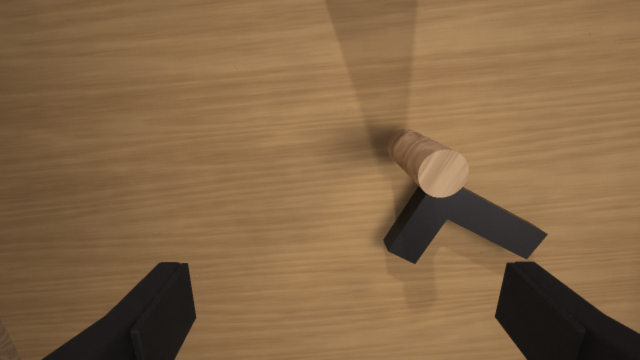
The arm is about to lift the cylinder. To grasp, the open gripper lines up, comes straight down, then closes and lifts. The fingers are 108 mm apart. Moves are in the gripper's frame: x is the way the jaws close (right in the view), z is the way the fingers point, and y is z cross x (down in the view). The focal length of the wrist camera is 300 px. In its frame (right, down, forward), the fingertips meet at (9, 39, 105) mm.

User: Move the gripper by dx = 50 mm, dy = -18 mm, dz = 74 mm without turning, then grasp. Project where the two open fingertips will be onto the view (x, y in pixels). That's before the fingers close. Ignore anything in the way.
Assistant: (328, 178) and (517, 178)

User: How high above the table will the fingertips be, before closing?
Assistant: 41 mm

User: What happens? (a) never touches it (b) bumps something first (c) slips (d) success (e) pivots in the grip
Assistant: d

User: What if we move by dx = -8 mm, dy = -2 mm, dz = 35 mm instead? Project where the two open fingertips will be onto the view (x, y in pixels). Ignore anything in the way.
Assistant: (204, 237) and (439, 237)

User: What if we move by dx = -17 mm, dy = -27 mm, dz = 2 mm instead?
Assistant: (131, 219) and (459, 219)

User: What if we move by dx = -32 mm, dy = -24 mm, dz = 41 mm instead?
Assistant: (150, 187) and (387, 187)

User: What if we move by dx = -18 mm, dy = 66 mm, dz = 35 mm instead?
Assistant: (201, 351) and (404, 350)

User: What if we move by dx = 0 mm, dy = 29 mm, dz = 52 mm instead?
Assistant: (237, 271) and (435, 271)
